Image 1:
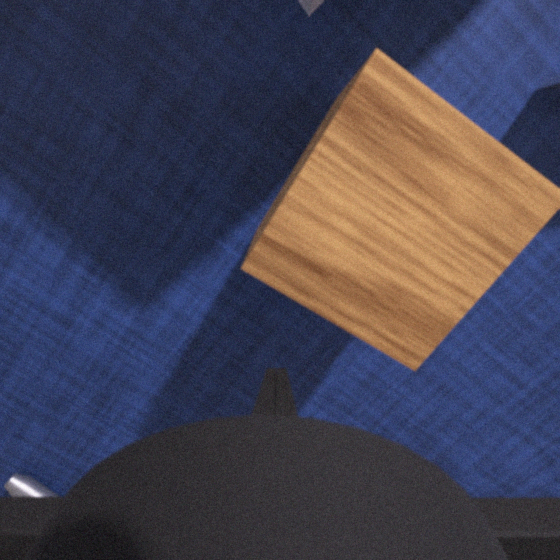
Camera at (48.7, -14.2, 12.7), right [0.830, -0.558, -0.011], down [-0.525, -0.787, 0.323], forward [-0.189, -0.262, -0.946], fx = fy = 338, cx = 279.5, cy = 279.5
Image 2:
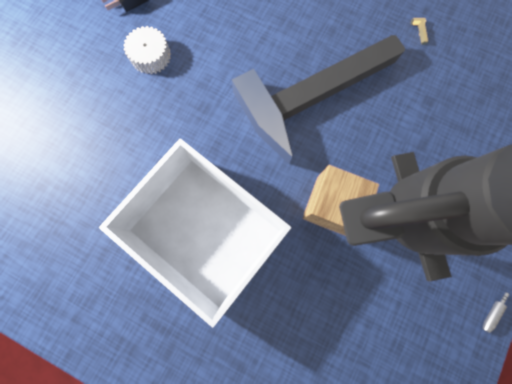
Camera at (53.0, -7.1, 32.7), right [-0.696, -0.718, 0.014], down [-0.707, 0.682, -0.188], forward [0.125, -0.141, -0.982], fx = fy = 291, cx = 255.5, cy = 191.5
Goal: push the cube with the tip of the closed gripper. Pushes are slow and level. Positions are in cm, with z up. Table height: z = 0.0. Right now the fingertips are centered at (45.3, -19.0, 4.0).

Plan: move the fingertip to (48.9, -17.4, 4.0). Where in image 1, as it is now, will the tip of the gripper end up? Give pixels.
(356, 266)

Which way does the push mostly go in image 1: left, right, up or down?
up

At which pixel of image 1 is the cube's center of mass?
(370, 216)

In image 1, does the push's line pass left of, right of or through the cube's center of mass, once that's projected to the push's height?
Through it

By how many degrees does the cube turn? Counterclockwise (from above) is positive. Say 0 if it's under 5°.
0

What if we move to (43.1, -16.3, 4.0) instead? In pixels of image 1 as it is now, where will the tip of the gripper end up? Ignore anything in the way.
(162, 341)

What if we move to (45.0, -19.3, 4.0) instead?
(274, 386)

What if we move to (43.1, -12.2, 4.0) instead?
(57, 224)

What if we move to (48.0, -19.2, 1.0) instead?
(341, 295)
